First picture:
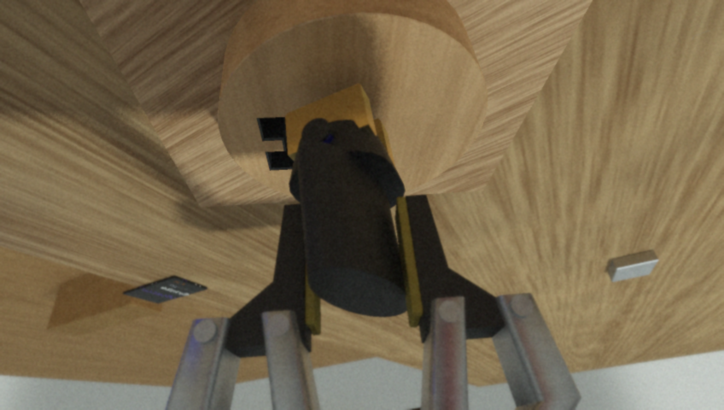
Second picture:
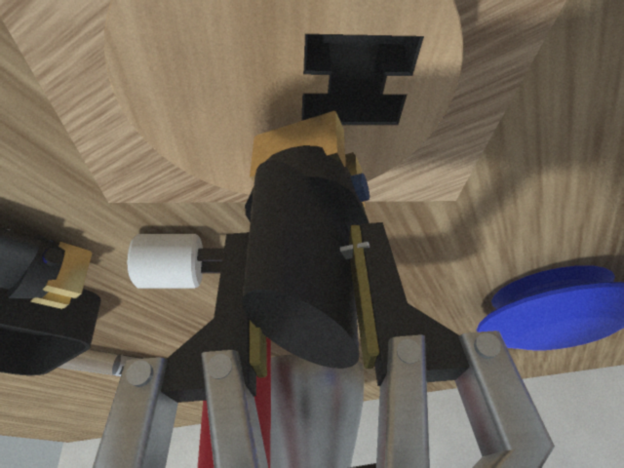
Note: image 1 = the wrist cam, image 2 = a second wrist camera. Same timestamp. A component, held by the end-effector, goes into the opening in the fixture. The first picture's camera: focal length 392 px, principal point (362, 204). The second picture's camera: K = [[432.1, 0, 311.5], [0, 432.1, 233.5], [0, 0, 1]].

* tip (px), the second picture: (310, 151)
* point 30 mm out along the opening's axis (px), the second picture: (370, 174)
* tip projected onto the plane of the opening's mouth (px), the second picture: (309, 134)
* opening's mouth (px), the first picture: (304, 144)
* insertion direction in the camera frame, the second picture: [-0.04, -0.84, 0.53]

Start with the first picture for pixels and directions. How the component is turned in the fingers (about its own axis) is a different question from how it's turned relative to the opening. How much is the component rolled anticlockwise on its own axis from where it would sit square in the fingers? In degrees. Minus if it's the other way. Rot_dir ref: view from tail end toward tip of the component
20

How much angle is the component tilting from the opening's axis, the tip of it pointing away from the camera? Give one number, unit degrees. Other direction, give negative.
-1

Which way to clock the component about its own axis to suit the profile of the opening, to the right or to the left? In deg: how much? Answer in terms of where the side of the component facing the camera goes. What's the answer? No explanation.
25° right

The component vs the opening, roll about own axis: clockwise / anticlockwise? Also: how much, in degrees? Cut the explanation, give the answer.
25° anticlockwise

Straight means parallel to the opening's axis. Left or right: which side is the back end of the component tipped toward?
Right
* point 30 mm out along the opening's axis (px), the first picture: (306, 220)
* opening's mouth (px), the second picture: (356, 84)

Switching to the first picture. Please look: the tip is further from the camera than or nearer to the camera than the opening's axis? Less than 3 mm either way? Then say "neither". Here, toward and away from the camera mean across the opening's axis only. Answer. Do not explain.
nearer

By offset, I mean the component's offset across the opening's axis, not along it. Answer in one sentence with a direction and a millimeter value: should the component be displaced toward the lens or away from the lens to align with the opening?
It should be displaced 17.7 mm away from the lens.
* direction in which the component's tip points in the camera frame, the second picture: [0.00, -0.83, 0.55]
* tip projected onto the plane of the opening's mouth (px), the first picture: (337, 106)
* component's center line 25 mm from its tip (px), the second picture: (309, 223)
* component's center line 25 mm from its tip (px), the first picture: (349, 191)
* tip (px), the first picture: (338, 121)
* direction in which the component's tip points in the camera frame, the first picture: [-0.15, -0.86, 0.49]

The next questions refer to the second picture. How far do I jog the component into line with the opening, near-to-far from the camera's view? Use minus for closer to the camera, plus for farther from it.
-15.6 mm

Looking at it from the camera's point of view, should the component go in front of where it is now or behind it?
front
